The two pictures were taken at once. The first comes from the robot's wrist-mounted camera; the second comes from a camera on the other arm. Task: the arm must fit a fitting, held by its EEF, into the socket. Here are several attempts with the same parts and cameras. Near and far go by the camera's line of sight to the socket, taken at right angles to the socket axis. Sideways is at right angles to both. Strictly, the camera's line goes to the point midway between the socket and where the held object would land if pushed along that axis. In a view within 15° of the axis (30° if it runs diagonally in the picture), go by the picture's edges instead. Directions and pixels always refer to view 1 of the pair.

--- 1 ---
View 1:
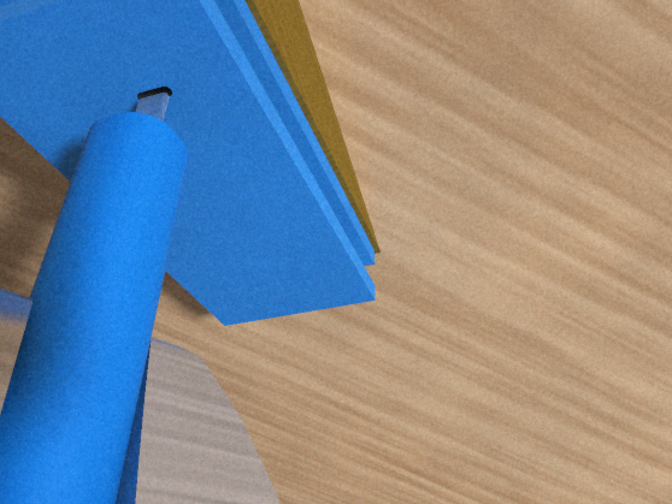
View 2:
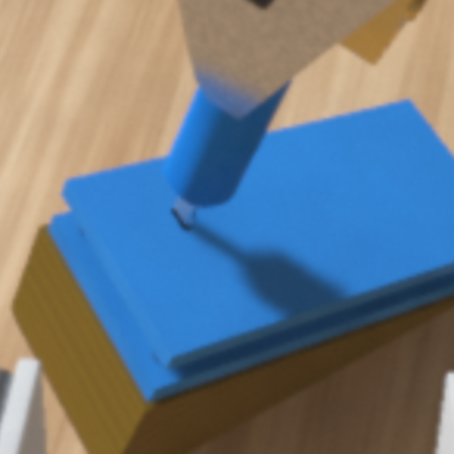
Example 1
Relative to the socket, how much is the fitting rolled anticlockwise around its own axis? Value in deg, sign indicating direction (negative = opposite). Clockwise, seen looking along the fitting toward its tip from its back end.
0

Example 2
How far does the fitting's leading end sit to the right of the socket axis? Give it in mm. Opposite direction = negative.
0.1

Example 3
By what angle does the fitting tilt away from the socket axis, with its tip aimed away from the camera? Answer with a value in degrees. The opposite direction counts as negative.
0
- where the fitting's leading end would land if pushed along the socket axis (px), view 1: (155, 94)

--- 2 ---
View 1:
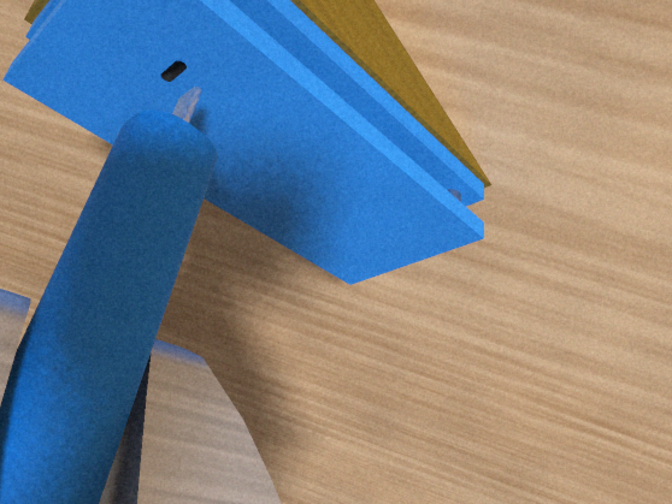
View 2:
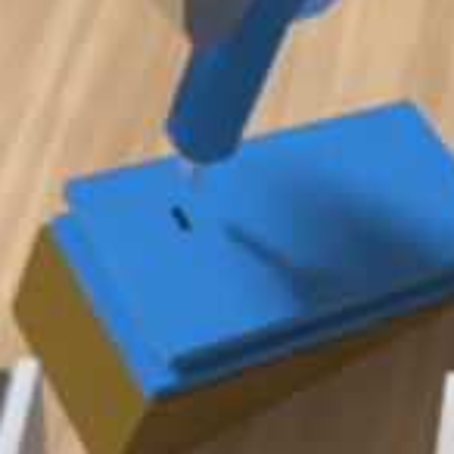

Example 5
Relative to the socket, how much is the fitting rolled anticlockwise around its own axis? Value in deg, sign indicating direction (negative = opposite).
-1

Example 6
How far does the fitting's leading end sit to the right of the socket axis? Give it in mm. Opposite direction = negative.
3.4

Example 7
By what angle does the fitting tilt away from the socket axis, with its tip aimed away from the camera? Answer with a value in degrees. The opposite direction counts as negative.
1
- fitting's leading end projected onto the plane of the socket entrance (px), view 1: (200, 62)

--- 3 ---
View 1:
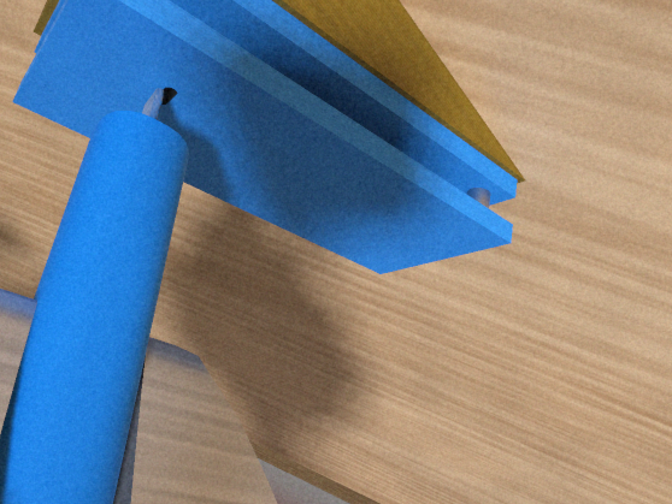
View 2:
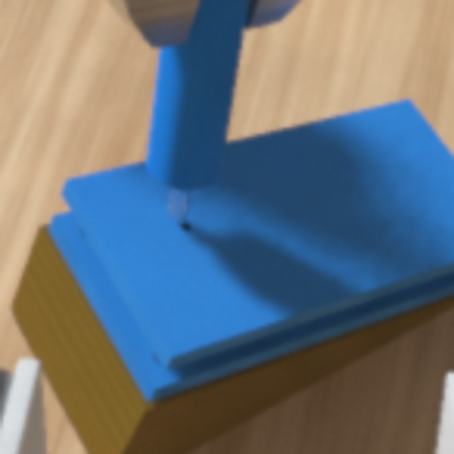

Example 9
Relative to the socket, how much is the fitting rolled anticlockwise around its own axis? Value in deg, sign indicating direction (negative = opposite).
0

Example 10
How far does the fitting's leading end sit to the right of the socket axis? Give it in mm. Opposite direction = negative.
-1.4

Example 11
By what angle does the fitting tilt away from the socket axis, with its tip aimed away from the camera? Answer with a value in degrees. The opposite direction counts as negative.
17
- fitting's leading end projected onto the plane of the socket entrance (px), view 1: (157, 91)

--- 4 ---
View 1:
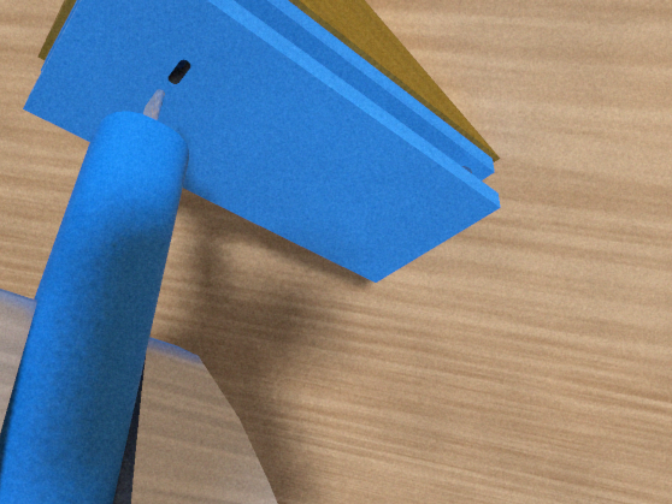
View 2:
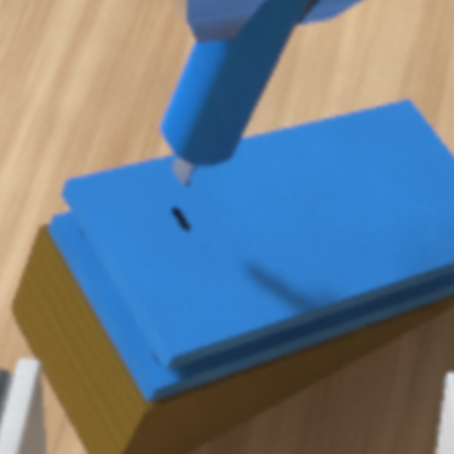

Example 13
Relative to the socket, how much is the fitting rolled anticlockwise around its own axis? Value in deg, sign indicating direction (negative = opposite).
1

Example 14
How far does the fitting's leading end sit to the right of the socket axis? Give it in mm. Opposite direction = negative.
-2.4

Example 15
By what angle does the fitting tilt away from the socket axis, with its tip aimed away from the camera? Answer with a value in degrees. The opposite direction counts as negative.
0
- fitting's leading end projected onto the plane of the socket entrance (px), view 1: (167, 54)

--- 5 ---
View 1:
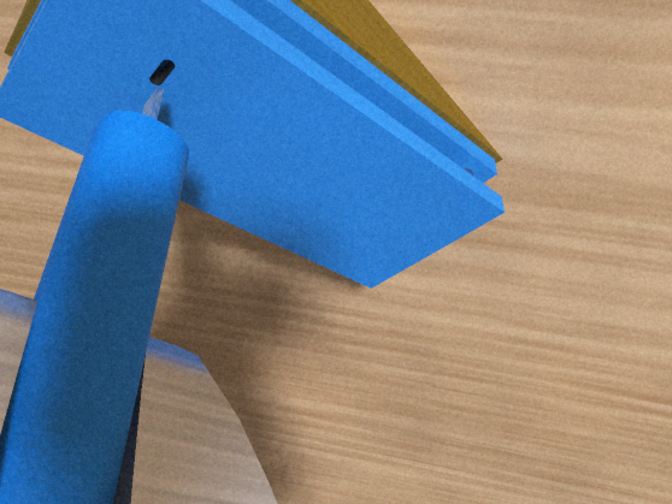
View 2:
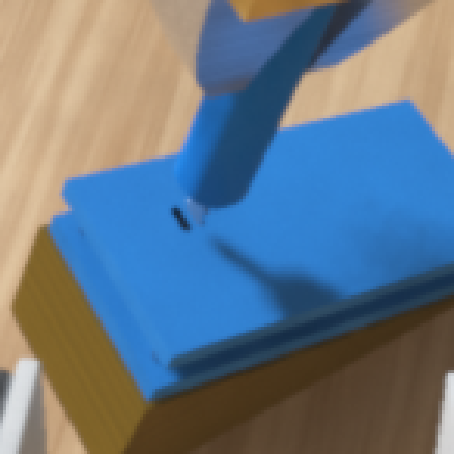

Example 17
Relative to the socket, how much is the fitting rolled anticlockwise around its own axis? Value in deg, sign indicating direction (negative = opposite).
1

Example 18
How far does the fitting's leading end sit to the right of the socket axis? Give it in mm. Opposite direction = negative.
-0.3

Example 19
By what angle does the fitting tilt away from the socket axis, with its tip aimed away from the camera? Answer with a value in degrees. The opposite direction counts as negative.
1
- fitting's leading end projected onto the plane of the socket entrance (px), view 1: (158, 82)
